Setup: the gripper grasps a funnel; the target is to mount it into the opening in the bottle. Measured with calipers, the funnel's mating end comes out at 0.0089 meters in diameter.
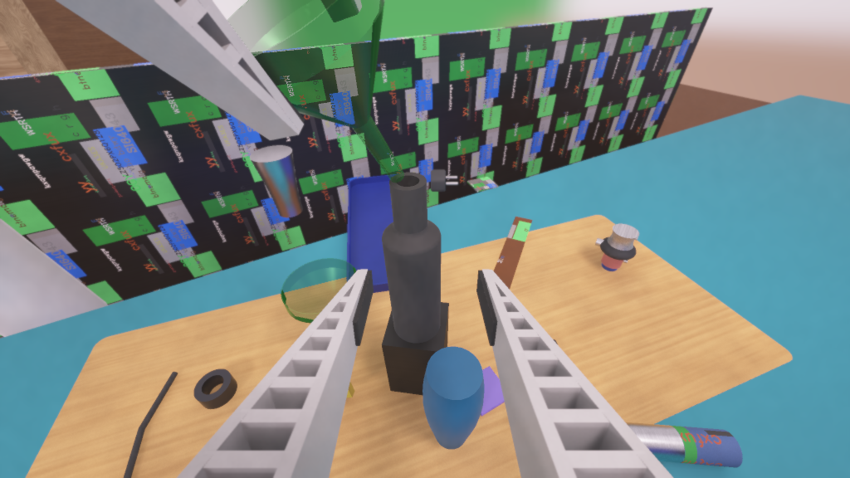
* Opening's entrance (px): [407, 180]
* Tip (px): [397, 177]
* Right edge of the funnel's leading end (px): [404, 174]
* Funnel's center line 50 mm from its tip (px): [339, 88]
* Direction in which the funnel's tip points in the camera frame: [0.36, 0.49, 0.80]
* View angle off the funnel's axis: 49°
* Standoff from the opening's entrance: 2.0 mm
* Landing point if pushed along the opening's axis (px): [398, 180]

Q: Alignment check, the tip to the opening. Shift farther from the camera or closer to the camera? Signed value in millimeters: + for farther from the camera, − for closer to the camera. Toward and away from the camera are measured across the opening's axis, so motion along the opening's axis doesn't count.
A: -0.9

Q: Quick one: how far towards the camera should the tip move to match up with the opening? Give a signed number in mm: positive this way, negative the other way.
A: 0.9

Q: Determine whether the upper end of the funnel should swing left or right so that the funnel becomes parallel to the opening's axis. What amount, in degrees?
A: Right, 21°

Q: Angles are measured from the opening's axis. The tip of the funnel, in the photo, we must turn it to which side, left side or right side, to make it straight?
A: left

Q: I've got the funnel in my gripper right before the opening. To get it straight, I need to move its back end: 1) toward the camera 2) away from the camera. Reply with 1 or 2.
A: 2

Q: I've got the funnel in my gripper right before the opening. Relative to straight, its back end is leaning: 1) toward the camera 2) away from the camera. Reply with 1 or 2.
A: 1

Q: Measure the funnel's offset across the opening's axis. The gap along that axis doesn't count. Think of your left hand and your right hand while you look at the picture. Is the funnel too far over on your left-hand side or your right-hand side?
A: It's too far over on the left-hand side.

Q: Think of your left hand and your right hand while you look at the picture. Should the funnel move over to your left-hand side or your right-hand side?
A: It should move over to the right-hand side.
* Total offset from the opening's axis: 4.9 mm
